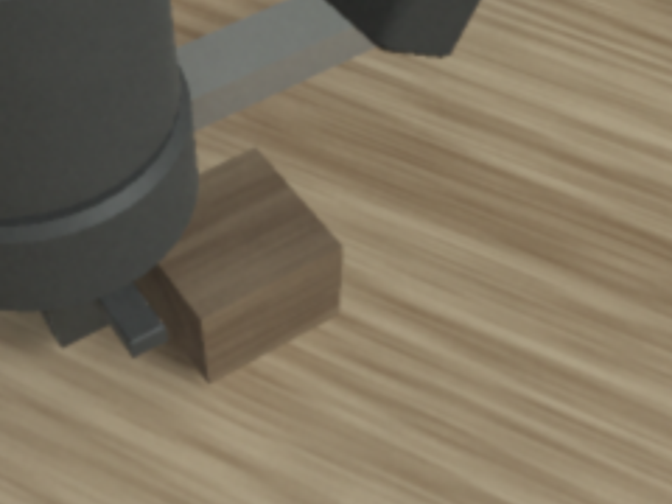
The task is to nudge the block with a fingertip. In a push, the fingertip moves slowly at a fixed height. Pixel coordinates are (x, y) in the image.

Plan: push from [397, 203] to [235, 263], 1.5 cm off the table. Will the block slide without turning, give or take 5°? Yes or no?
Yes
